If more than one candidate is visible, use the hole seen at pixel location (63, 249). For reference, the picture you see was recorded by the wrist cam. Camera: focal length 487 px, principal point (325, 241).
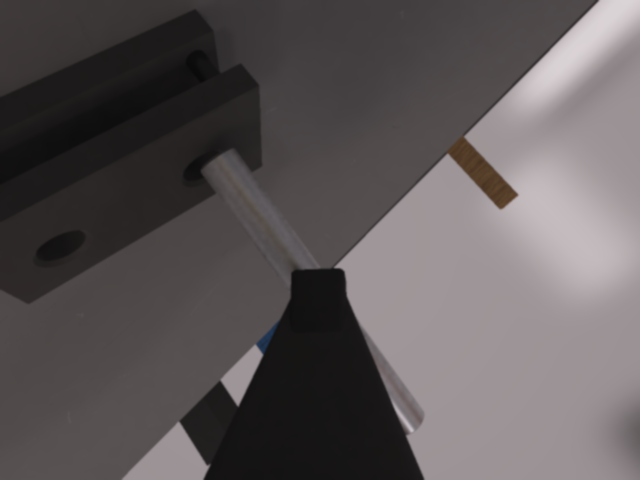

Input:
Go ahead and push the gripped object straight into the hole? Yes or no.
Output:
No. Swing the gripped object's rear end 2.4° left and 20.6° toward the camera, pivoting on its leading end. Move the gripped object 37.5 mm left and 5.3 mm away from the camera. Then push it straight in.
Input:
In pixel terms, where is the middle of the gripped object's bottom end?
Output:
(216, 158)
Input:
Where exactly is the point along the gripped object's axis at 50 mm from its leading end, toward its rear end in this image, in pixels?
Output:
(344, 334)
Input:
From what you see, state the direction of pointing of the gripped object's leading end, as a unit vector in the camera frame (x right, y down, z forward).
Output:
[-0.58, -0.81, -0.12]
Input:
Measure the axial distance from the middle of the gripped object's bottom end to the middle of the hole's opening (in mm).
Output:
3.0 mm
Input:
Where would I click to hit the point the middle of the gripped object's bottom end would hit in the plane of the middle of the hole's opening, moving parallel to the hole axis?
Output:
(209, 148)
